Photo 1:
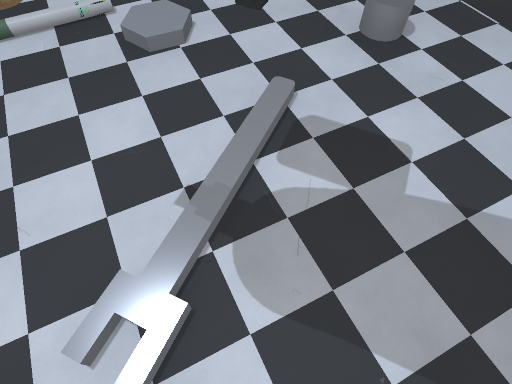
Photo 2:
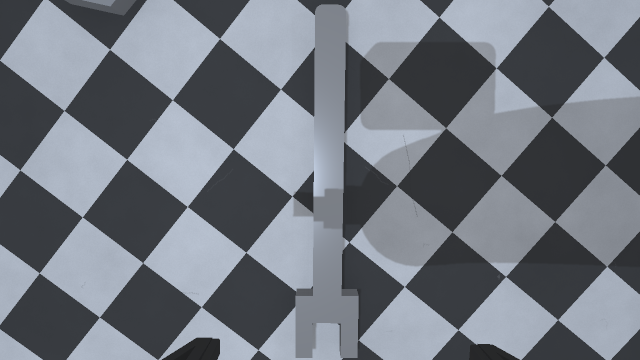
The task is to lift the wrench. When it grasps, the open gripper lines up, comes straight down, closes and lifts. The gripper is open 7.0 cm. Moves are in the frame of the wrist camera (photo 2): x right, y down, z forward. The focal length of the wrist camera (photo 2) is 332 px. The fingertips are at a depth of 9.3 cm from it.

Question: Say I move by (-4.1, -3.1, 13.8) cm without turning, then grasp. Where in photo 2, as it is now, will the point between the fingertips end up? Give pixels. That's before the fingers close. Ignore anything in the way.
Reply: (270, 203)

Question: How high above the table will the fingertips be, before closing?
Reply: 0.6 cm

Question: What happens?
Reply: A finger hits the wrench on the way in.
